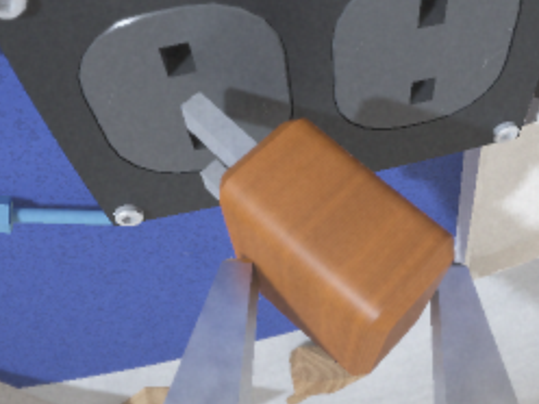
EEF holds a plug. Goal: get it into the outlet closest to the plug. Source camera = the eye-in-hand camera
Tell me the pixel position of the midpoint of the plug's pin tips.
(200, 142)
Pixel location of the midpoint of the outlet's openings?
(191, 101)
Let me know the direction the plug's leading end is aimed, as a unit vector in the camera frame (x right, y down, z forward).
[-0.75, -0.56, 0.35]
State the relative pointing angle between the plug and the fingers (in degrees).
49°
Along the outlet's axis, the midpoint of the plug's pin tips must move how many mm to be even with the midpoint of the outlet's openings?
4.6 mm
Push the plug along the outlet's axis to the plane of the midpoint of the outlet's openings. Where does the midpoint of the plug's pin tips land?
(198, 122)
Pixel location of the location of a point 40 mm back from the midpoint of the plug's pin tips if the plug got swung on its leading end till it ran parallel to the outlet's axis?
(237, 359)
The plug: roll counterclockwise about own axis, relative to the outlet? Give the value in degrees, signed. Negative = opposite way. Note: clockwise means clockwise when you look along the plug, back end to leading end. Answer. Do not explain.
-2
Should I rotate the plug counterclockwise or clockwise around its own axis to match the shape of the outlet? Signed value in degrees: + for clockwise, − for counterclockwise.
-2
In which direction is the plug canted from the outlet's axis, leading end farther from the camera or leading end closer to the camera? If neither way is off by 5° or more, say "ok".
ok
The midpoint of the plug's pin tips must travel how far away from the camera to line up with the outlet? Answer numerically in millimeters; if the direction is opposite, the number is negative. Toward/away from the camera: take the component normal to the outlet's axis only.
-6.2
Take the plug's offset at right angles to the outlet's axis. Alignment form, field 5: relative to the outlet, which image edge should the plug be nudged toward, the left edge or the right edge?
Left edge
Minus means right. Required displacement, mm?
0.7 mm
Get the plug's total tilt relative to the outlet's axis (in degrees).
34°
